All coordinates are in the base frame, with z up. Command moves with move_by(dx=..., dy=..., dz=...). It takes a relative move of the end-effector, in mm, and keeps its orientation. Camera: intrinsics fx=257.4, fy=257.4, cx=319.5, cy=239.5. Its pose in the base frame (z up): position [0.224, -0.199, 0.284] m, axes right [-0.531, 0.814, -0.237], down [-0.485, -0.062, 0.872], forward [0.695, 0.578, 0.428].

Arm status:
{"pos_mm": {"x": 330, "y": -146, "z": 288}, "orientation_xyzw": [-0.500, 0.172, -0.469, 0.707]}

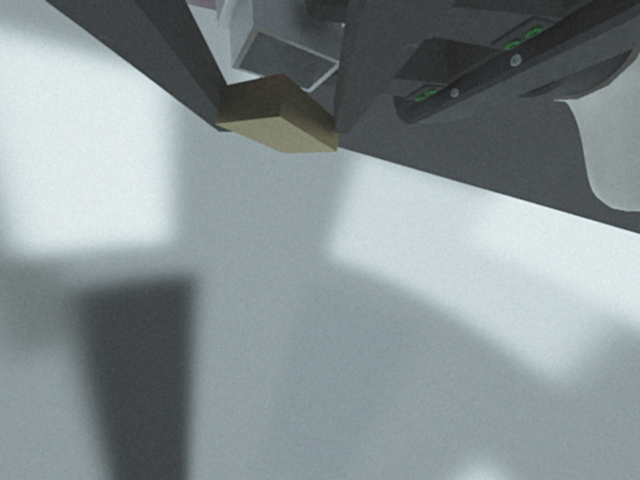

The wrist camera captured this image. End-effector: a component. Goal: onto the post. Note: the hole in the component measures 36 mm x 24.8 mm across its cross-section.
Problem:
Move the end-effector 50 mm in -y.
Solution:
move_by(dx=0, dy=-50, dz=0)
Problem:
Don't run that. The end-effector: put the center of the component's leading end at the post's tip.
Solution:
move_by(dx=3, dy=0, dz=-13)
